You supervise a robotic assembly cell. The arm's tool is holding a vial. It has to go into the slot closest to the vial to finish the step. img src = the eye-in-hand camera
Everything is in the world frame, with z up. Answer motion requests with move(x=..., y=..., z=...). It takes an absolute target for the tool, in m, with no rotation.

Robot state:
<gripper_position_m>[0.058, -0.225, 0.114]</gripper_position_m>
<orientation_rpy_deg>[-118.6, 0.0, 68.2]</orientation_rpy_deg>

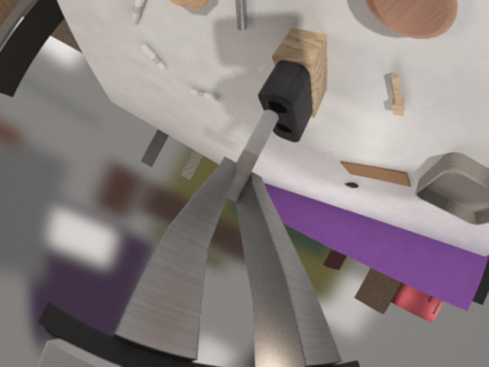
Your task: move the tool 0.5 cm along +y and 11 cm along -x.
move(x=-0.052, y=-0.220, z=0.114)
